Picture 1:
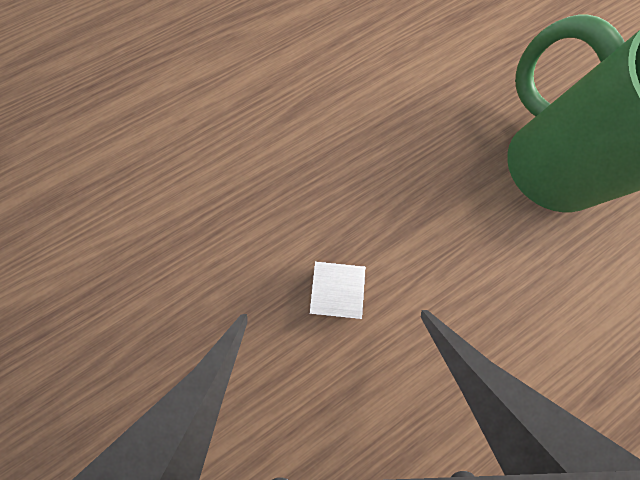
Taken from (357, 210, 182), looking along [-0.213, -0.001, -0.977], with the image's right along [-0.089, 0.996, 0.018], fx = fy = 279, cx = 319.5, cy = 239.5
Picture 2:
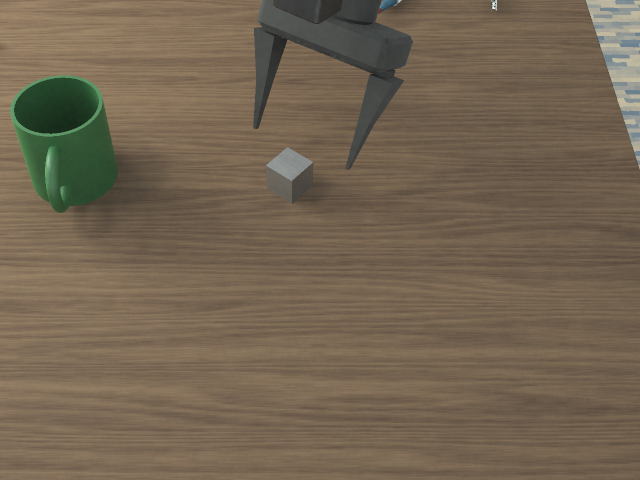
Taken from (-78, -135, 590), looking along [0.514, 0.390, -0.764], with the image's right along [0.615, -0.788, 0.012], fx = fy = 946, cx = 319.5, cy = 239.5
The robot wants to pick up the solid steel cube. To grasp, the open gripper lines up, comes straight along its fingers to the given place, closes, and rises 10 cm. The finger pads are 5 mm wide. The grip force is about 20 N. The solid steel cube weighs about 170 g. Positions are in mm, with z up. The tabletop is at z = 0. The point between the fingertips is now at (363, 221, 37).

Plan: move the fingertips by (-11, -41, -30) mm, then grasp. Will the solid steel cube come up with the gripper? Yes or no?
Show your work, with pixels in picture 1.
Open fingertips: (194, 289) and (337, 286)
Their height above the table: 7 mm
Way in: a finger hits the solid steel cube at (345, 311).
Answer: No

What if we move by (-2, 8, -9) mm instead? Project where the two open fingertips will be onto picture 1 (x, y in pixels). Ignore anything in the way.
(265, 314) and (429, 310)

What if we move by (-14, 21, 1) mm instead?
(292, 293) and (462, 289)

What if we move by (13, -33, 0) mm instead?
(176, 338) and (354, 334)

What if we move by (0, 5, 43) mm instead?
(232, 326) and (479, 320)

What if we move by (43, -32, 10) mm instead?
(155, 413) and (357, 407)

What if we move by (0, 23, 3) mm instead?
(292, 322) and (469, 317)
